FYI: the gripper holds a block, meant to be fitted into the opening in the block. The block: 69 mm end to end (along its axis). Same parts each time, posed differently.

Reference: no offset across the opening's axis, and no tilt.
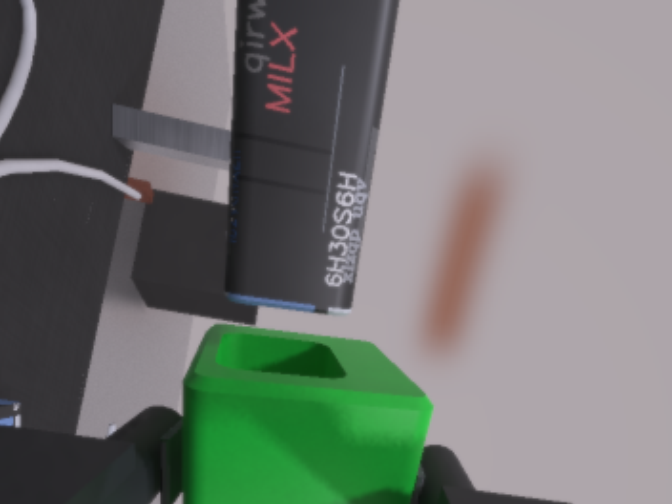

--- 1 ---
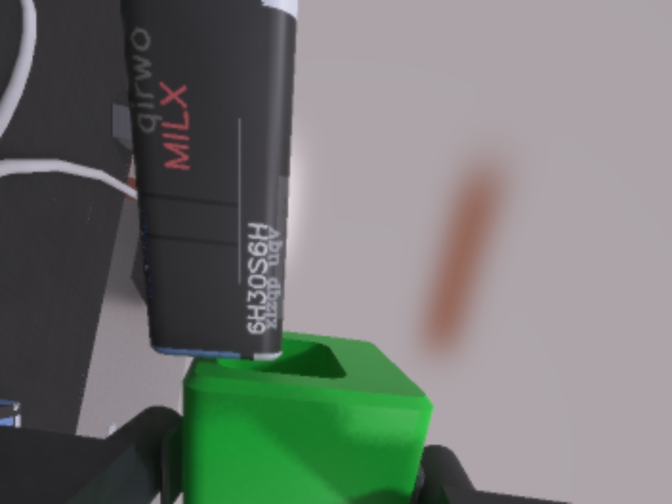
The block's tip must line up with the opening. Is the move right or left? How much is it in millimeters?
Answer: right, 10 mm
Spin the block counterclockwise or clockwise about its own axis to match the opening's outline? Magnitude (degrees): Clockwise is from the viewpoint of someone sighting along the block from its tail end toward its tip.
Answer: counterclockwise, 1 degree
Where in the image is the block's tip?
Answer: x=222, y=337
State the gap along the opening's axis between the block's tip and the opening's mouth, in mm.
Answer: 2 mm

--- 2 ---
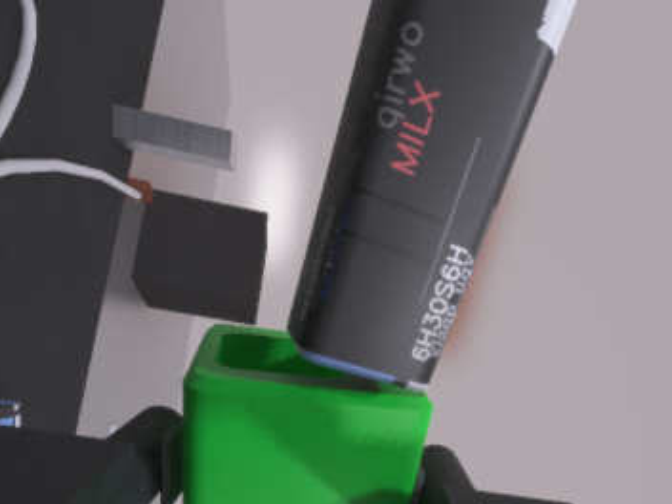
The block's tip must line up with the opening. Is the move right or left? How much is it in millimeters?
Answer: left, 12 mm
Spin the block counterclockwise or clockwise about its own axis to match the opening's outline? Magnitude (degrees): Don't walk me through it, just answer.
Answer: 0 degrees
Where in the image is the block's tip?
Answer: x=349, y=358
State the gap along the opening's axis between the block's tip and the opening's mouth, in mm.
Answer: 3 mm

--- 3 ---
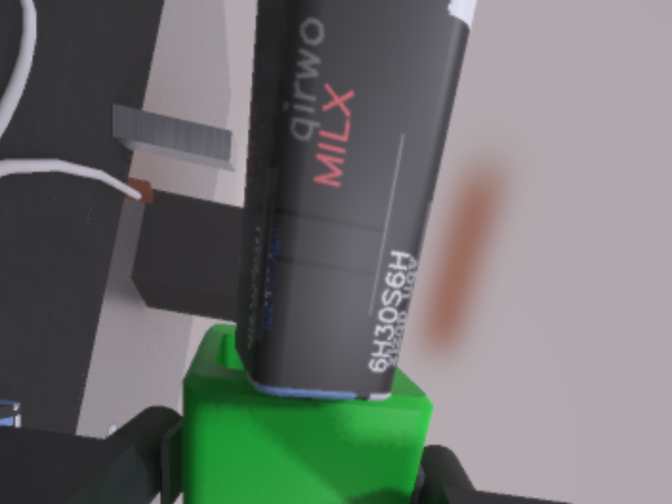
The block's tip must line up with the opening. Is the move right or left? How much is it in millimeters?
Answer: left, 5 mm
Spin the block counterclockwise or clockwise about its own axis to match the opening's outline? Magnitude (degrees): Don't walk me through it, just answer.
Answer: clockwise, 8 degrees
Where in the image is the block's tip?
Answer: x=305, y=371
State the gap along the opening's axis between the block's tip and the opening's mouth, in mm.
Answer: 1 mm

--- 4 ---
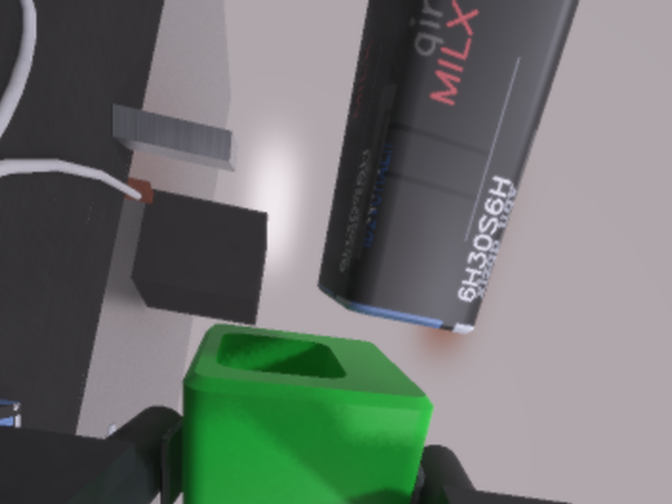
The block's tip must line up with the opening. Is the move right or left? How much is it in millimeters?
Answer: left, 17 mm
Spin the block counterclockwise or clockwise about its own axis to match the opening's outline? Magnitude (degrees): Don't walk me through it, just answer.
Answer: clockwise, 3 degrees
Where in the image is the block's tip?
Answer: x=387, y=309
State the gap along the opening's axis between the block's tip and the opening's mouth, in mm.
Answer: 12 mm
